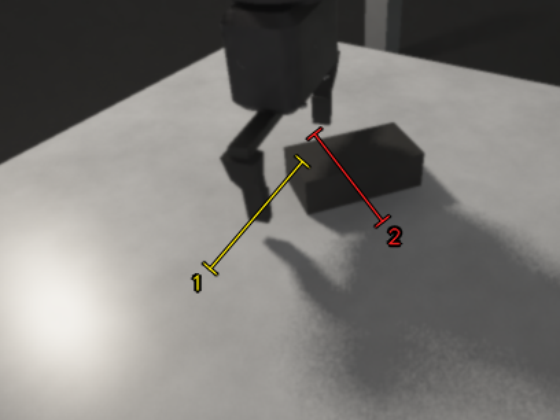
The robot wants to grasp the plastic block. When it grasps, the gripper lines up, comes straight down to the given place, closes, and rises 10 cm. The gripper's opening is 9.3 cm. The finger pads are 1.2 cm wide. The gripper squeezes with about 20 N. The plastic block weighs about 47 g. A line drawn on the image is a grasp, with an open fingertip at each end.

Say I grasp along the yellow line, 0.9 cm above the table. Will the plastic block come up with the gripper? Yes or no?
No
